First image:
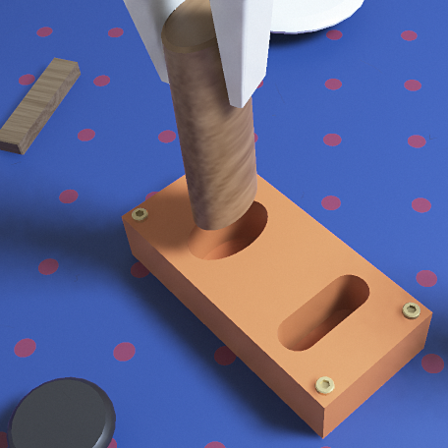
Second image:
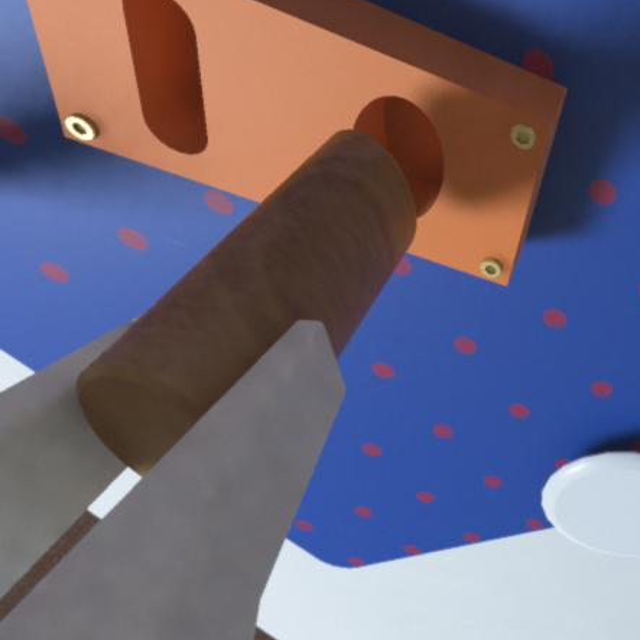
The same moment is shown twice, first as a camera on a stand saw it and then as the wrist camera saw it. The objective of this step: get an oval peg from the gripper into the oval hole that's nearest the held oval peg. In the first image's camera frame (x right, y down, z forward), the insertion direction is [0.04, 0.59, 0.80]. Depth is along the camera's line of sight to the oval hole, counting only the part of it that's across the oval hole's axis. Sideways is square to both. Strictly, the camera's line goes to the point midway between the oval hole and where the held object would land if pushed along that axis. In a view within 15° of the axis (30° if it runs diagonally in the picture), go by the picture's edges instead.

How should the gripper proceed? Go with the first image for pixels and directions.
Roll the oval peg 19° clockwise, as seen from its tail end. Then push it straight in.
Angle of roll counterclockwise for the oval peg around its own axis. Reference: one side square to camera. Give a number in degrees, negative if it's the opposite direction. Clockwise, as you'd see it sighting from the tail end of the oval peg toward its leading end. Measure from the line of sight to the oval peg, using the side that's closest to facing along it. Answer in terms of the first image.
-35
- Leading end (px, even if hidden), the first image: (225, 200)
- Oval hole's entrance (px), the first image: (228, 229)
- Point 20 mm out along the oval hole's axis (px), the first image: (224, 195)
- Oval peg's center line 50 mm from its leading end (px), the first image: (213, 97)
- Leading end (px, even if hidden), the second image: (373, 194)
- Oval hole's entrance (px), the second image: (397, 163)
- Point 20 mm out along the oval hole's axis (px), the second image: (367, 199)
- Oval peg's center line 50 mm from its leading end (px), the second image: (270, 322)
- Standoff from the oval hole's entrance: 16.6 mm
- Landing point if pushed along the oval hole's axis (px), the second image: (397, 164)
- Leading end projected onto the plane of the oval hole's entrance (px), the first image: (228, 228)
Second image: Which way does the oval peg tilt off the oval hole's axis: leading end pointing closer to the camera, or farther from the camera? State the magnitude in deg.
0°
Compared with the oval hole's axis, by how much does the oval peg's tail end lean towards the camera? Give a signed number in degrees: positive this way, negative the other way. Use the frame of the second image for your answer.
0
